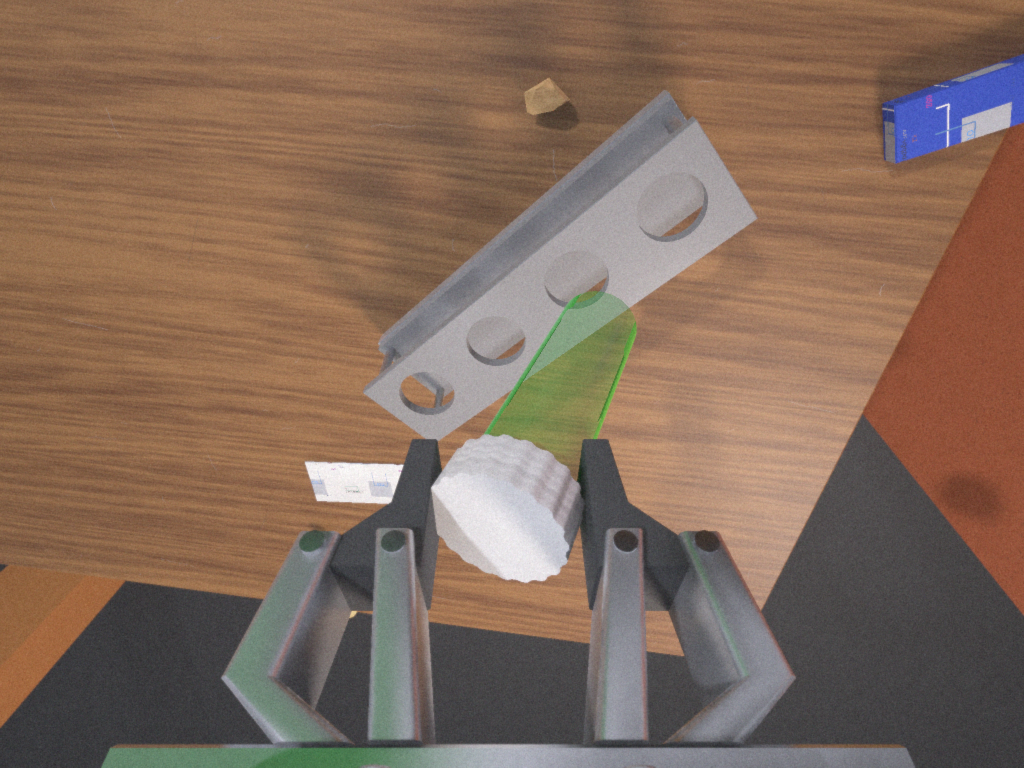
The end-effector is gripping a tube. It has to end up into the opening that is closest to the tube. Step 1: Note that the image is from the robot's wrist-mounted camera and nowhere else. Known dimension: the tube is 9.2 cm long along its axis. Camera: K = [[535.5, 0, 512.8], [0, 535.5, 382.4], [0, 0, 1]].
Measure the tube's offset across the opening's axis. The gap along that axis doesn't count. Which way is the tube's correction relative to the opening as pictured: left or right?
Left

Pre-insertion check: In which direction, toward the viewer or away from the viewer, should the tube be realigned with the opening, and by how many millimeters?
Away from the viewer, 16.3 mm

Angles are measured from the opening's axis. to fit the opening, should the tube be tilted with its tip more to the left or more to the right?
left

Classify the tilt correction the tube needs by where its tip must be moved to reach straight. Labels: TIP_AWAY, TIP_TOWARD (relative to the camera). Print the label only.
TIP_TOWARD

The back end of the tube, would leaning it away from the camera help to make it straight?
Yes

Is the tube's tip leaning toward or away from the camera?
It's leaning away from the camera.
